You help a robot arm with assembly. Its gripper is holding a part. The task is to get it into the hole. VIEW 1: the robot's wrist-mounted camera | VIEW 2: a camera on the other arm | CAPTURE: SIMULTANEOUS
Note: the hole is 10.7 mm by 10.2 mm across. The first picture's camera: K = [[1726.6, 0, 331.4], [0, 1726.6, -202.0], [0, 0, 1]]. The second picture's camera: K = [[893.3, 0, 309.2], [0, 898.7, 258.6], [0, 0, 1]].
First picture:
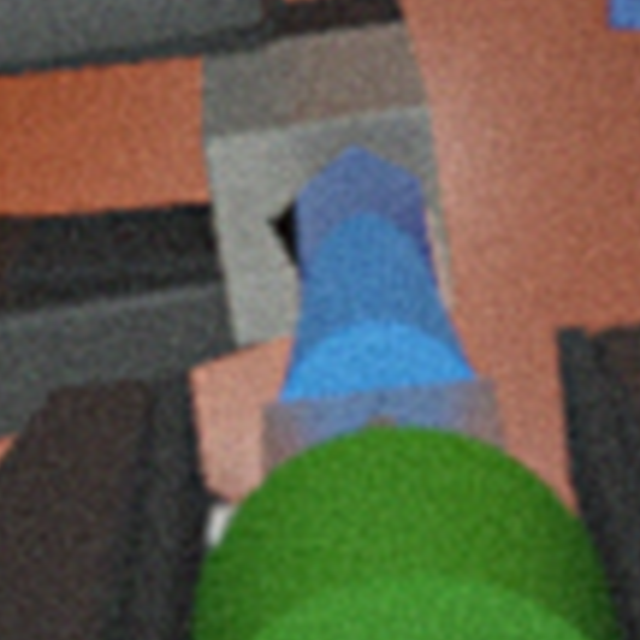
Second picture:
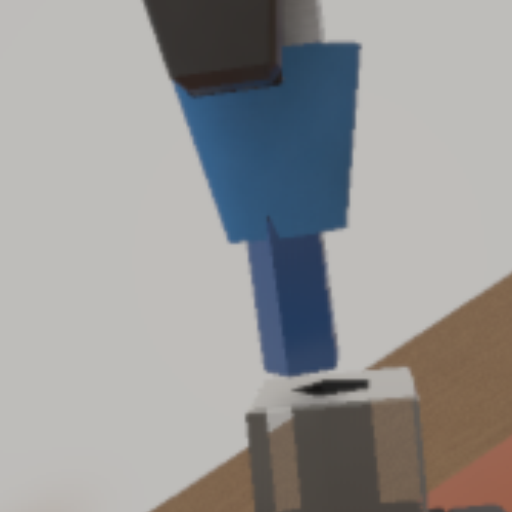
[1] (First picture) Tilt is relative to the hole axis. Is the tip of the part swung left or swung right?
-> It's swung right.
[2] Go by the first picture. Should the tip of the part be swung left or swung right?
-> It should be swung left.
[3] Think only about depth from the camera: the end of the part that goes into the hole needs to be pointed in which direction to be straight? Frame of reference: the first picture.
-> Toward the camera
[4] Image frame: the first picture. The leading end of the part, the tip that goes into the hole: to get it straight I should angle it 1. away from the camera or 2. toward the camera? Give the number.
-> 2
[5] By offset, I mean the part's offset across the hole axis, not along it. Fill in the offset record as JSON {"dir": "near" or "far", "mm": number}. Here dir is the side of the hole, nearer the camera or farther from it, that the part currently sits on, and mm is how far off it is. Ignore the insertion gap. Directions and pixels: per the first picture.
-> {"dir": "near", "mm": 3.6}
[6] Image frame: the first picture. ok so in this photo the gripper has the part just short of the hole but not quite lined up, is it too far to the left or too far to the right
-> too far to the right
